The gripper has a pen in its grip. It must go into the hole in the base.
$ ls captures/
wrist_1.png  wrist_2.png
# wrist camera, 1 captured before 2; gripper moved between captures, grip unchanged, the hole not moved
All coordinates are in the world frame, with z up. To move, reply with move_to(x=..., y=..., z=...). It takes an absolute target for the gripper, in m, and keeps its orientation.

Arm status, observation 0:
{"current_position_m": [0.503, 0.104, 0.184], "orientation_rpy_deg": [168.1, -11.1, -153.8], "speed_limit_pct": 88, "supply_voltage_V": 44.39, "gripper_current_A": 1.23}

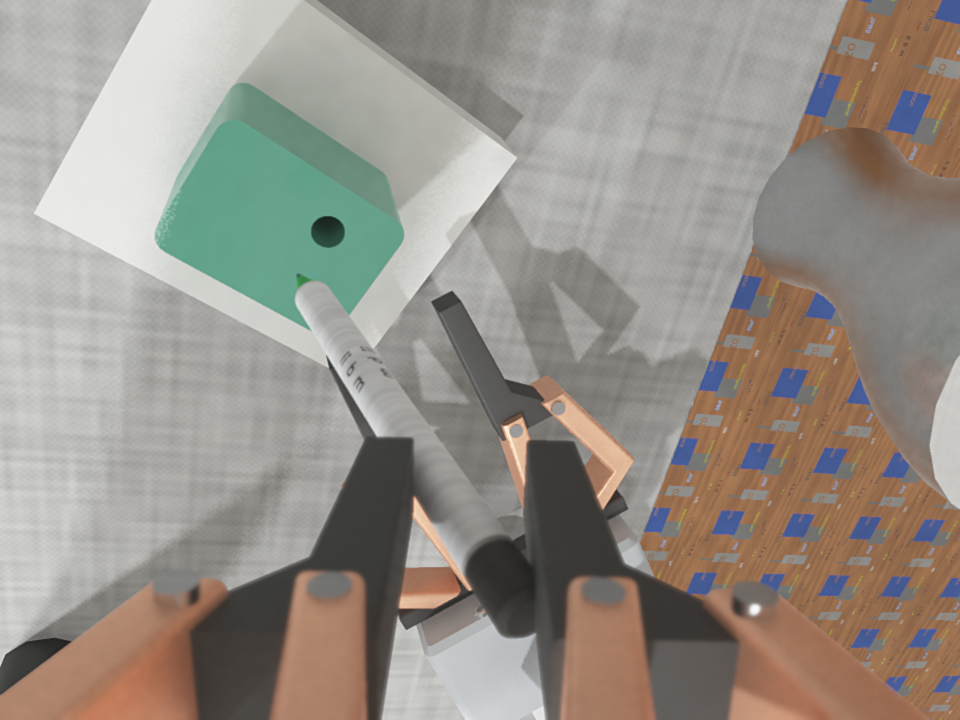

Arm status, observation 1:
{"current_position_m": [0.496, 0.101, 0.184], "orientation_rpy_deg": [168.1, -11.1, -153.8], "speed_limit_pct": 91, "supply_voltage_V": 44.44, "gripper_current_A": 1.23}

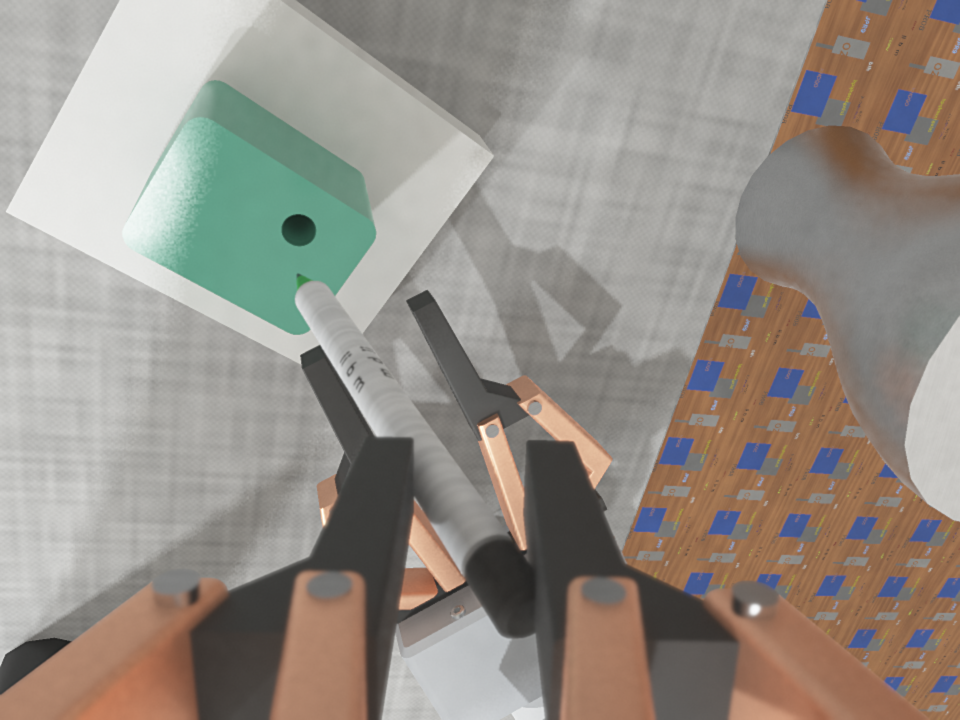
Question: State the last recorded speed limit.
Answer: 91%
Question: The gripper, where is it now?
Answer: [0.496, 0.101, 0.184]
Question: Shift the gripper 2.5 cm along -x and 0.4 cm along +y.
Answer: move_to(x=0.471, y=0.105, z=0.184)
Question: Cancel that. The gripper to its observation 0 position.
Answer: move_to(x=0.503, y=0.104, z=0.184)
